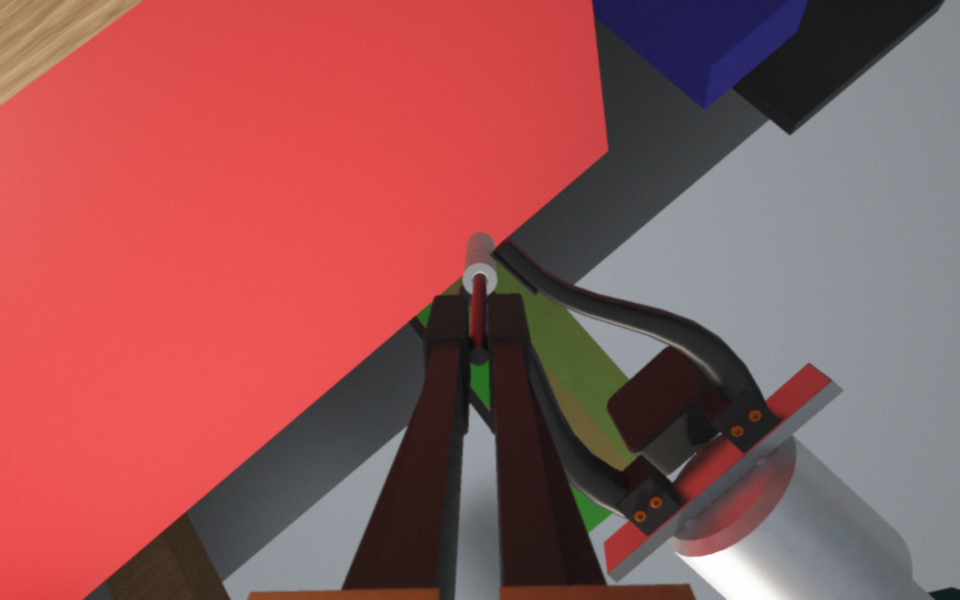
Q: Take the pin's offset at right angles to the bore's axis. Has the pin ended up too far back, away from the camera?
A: No
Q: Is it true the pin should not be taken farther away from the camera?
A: No
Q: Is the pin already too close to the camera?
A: Yes
